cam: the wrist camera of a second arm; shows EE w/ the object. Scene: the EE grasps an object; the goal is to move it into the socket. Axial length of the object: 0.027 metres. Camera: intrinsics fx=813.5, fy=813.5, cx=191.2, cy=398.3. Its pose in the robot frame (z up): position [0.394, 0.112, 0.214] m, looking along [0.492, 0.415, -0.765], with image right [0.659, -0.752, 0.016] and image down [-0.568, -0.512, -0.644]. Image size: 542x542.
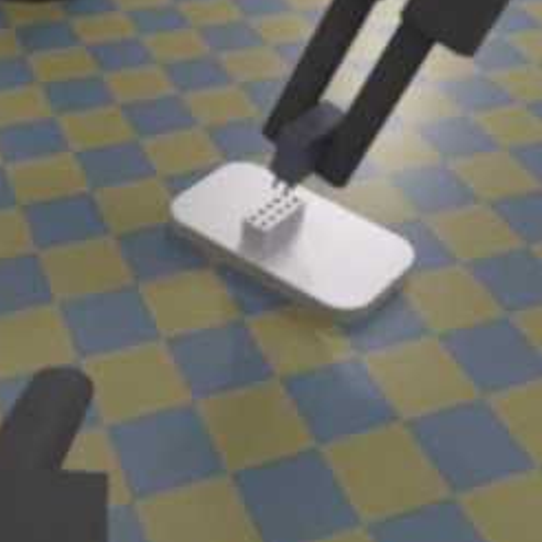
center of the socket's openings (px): [274, 208]
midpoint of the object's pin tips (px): [295, 179]
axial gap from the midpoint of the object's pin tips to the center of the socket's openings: 0.0138 m
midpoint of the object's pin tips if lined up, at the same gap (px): [278, 178]
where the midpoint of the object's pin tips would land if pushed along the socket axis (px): [291, 209]

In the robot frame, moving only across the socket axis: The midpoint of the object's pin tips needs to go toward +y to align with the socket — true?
yes

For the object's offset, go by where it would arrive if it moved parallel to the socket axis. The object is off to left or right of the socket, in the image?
Right

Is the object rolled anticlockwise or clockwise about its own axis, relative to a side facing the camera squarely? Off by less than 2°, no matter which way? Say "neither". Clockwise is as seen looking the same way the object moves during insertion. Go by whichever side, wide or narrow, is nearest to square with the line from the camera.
clockwise

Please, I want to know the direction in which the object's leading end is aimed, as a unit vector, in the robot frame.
[0.00, 0.20, -0.98]

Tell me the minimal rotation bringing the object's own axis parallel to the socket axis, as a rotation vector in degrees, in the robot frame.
[-12, 0, 0]

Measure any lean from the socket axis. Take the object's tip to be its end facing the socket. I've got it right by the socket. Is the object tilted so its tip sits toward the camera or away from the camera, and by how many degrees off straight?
Tip away from the camera, 6°

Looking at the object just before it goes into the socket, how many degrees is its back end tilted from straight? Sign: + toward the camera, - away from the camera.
+6°

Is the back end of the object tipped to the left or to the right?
right

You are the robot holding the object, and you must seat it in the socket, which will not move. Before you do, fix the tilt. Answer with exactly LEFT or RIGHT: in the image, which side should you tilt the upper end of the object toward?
LEFT
